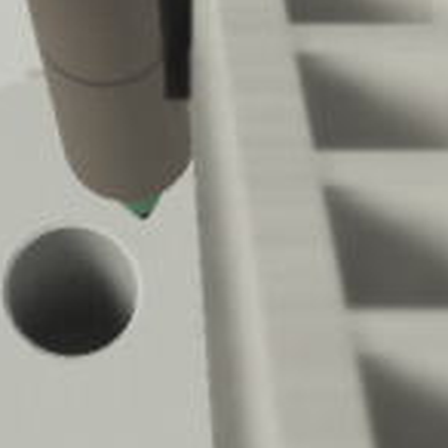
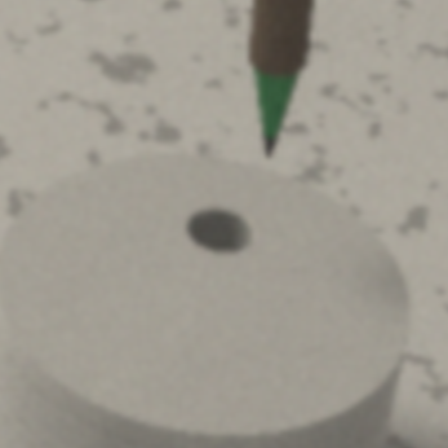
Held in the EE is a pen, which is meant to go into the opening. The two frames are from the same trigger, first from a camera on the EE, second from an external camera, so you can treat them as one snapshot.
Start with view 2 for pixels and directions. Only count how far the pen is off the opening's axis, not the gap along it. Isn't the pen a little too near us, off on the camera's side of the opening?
Yes
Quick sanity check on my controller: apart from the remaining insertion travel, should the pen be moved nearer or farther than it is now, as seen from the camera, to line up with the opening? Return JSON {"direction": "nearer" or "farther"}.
{"direction": "farther"}
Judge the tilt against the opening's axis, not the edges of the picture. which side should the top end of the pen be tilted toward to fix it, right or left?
right
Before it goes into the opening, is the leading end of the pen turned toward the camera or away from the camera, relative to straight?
toward
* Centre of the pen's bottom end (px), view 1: (143, 214)
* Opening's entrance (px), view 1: (72, 289)
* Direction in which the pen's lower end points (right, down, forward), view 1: [0.08, 0.43, 0.90]
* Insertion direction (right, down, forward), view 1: [0.00, 0.43, 0.90]
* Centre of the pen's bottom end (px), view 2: (268, 156)
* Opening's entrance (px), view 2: (221, 230)
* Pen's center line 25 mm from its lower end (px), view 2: (281, 26)
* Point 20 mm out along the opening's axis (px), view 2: (238, 134)
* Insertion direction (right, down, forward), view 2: [-0.11, 0.73, 0.68]
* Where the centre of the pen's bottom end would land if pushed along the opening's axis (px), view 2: (252, 241)
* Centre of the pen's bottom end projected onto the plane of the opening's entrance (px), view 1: (138, 277)
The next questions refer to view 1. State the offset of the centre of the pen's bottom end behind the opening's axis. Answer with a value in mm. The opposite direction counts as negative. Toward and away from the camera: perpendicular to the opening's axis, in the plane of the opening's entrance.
1.2
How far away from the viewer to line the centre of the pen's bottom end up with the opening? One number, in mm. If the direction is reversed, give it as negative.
-1.2
